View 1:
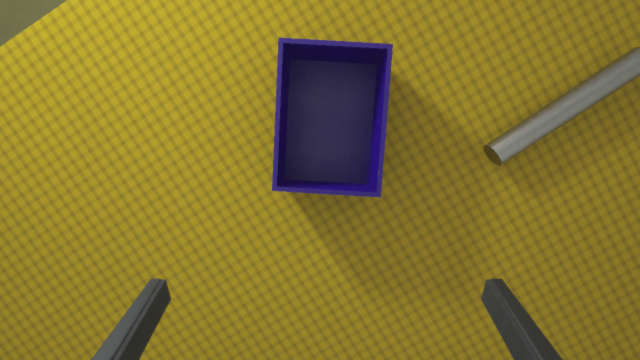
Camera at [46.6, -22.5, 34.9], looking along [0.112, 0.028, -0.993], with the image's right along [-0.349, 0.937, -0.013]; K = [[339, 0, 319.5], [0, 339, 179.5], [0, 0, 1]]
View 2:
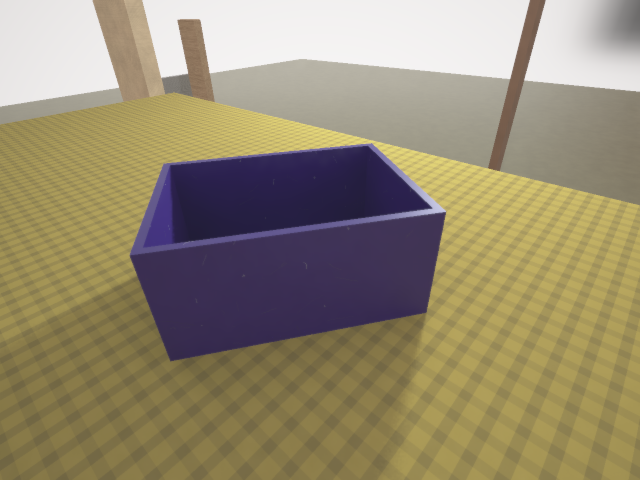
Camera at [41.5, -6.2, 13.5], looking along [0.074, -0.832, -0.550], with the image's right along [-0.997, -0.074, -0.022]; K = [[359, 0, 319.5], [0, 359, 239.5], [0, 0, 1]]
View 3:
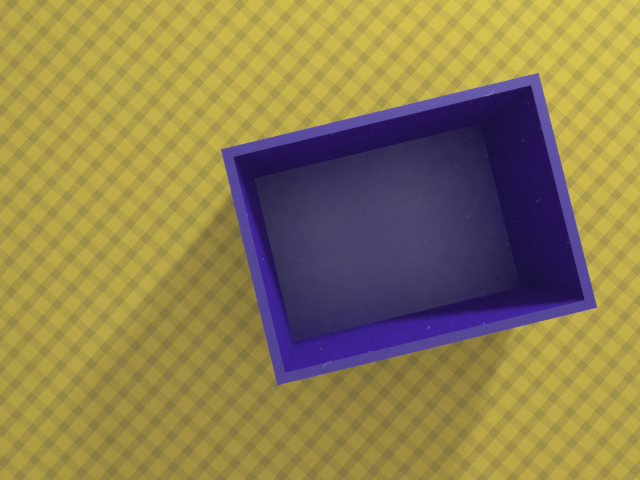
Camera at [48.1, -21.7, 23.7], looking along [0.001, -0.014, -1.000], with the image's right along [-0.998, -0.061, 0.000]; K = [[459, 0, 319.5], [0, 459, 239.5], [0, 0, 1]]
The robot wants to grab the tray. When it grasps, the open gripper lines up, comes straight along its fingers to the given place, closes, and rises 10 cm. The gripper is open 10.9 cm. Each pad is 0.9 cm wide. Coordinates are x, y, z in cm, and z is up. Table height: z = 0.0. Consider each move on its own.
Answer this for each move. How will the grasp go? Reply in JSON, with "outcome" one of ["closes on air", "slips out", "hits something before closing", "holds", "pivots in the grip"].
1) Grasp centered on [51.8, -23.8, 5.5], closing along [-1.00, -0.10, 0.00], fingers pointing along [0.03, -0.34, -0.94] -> {"outcome": "holds"}
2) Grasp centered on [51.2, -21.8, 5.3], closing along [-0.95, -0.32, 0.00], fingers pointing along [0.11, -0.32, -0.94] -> {"outcome": "holds"}
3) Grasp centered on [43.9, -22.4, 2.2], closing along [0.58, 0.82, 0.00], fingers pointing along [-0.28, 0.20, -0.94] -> {"outcome": "hits something before closing"}
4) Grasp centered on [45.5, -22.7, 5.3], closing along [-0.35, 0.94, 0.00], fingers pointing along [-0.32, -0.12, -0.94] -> {"outcome": "holds"}
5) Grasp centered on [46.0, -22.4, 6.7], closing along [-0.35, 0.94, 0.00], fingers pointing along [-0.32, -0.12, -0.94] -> {"outcome": "closes on air"}
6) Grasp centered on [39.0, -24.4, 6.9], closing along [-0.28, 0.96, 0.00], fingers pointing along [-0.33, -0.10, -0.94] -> {"outcome": "closes on air"}
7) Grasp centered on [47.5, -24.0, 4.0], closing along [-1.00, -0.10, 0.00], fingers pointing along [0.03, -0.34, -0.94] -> {"outcome": "holds"}
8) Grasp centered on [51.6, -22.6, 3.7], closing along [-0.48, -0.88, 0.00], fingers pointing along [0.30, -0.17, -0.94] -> {"outcome": "slips out"}
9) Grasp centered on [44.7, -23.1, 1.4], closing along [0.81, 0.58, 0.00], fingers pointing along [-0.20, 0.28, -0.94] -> {"outcome": "hits something before closing"}
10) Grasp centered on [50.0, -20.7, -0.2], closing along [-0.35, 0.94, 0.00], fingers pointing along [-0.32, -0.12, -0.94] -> {"outcome": "hits something before closing"}
